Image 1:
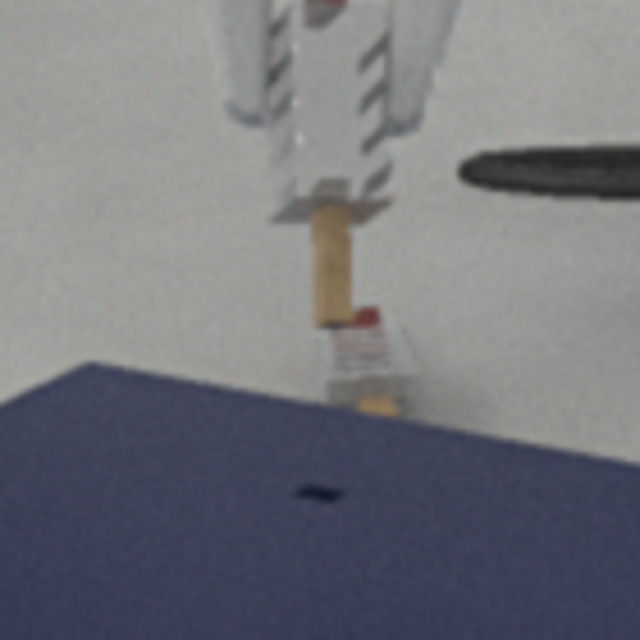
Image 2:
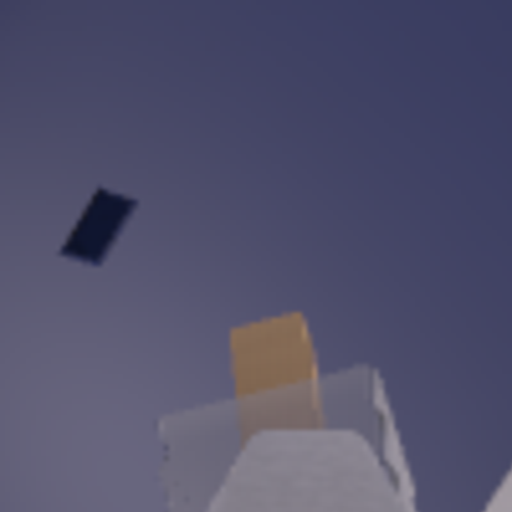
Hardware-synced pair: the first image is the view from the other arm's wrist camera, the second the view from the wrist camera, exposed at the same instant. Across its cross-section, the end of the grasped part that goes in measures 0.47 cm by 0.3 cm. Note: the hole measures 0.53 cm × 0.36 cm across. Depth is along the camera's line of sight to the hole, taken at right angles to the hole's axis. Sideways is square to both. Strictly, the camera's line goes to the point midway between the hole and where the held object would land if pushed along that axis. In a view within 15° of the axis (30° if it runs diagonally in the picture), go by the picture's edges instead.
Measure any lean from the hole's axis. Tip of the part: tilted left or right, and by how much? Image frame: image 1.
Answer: Left by 2°
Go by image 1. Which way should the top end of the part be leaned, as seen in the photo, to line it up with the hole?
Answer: Left
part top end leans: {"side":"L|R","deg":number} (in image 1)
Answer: {"side":"R","deg":2}
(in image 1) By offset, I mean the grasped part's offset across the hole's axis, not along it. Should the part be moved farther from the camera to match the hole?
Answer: Yes
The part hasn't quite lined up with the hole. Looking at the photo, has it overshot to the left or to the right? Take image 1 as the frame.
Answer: It has overshot to the right.
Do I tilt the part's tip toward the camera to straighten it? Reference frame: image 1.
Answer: No.
